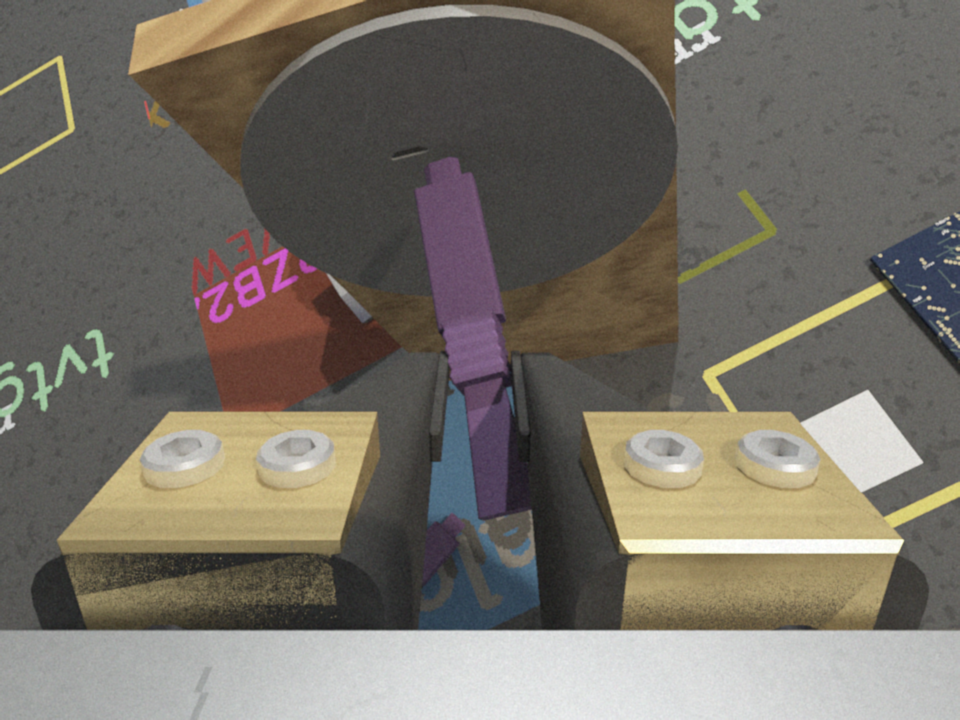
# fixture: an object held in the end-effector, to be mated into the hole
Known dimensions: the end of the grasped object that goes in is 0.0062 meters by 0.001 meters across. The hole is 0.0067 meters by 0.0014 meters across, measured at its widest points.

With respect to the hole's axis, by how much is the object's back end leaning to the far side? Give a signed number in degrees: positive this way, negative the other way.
-1
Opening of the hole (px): (409, 152)
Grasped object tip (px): (440, 161)
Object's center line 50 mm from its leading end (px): (494, 438)
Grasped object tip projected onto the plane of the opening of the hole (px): (439, 151)
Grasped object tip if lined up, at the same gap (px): (409, 163)
